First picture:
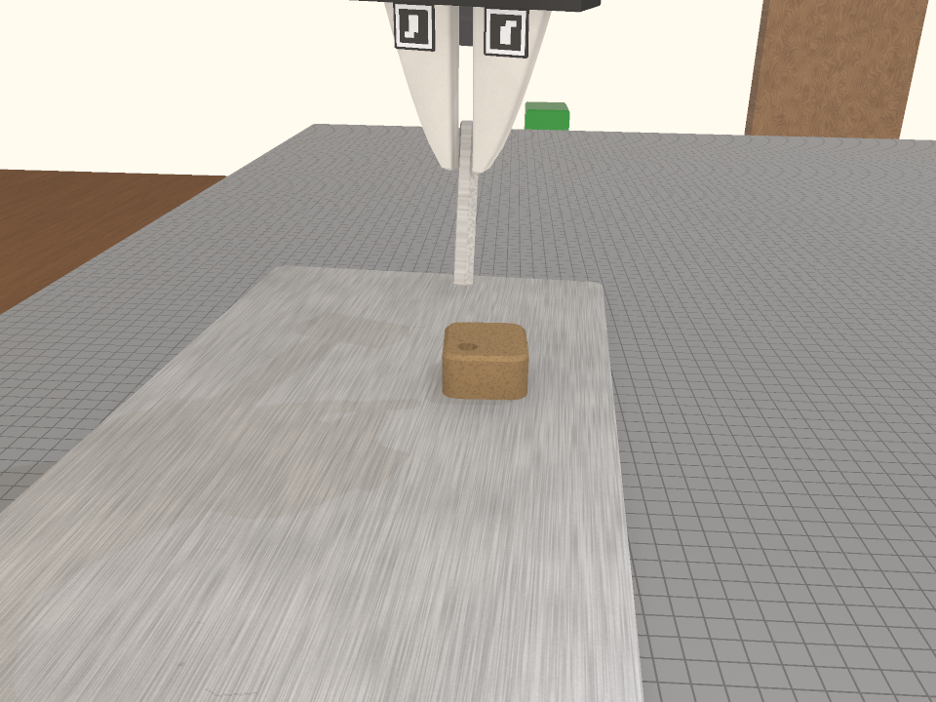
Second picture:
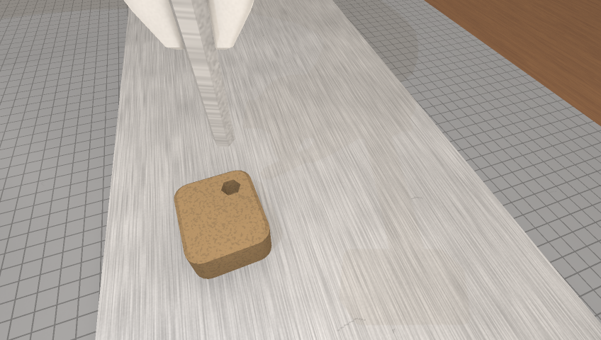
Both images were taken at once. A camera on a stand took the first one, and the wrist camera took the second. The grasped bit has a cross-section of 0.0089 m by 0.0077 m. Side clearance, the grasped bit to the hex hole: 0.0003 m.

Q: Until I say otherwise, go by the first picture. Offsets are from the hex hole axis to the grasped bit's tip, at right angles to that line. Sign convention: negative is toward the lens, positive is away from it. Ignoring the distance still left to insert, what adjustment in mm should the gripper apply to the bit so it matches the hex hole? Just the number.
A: 2.7
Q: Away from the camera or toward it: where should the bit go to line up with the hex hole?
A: Away from it
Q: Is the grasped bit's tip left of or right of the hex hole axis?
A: left
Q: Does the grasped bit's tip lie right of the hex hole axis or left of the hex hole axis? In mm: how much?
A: left, 2.5 mm
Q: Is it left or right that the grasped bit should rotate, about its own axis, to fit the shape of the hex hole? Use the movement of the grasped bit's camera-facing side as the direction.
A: right
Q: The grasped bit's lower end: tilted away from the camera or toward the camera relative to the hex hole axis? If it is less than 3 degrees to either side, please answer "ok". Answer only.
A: toward
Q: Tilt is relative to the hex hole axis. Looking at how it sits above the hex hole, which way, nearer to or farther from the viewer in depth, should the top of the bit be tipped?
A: Toward the viewer
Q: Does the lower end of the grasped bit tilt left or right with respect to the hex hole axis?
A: left
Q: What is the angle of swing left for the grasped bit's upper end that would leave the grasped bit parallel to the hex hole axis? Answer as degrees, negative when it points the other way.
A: 2
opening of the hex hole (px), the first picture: [467, 346]
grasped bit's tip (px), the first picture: [462, 284]
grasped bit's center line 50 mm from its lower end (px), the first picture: [468, 160]
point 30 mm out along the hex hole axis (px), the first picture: [468, 280]
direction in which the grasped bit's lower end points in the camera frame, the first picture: [-0.05, 0.98, 0.18]
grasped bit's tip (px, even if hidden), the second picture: [224, 139]
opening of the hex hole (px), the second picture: [230, 187]
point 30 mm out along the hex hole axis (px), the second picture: [219, 143]
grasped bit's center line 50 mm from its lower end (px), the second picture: [197, 37]
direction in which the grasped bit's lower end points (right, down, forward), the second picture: [-0.08, 0.45, 0.89]
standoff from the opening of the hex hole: 29.0 mm
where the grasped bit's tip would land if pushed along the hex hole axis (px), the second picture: [234, 181]
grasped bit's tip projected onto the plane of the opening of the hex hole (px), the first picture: [461, 349]
